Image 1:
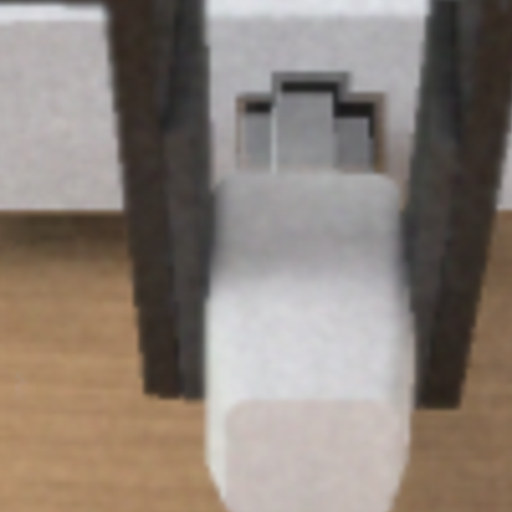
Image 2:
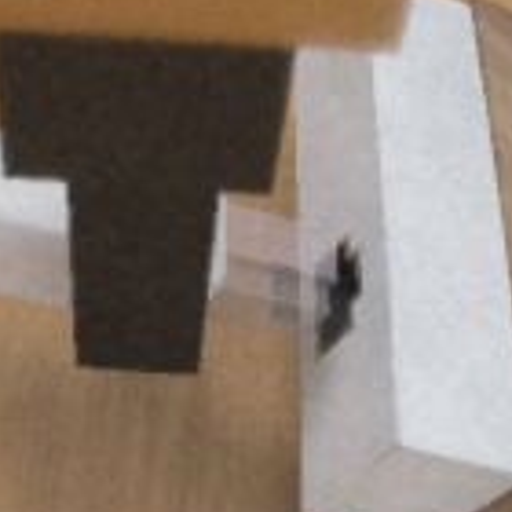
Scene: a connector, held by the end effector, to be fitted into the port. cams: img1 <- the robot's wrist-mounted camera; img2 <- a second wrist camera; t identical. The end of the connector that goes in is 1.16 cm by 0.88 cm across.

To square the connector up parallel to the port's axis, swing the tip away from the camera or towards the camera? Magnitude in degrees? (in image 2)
towards, 1°
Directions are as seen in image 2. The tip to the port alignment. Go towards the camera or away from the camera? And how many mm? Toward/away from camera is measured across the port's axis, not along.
0 mm
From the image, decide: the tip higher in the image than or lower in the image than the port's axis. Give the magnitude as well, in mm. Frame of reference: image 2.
higher, 1 mm
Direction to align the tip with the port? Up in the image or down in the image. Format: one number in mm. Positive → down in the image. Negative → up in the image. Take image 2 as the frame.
1
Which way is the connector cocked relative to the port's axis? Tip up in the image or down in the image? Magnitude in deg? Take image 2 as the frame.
up, 2°
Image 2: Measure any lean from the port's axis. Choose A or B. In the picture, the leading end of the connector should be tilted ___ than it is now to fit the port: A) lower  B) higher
A
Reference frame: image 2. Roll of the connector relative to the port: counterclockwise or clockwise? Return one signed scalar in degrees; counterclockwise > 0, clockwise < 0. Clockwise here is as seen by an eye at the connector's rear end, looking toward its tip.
-3
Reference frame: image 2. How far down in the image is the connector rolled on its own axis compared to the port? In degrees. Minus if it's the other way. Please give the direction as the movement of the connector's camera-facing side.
3
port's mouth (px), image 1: [311, 134]
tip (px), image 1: [301, 146]
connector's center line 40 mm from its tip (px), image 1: [309, 435]
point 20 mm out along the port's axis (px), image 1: [306, 258]
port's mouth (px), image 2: [333, 296]
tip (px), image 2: [314, 283]
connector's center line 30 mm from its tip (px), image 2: [76, 224]
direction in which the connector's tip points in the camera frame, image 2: [0.93, 0.22, 0.29]
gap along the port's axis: 3 mm
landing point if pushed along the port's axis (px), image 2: [334, 289]
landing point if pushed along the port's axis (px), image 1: [302, 131]
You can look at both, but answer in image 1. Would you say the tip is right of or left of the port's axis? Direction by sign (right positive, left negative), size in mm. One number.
-1
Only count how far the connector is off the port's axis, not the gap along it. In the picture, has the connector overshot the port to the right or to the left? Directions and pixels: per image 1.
It has overshot to the left.
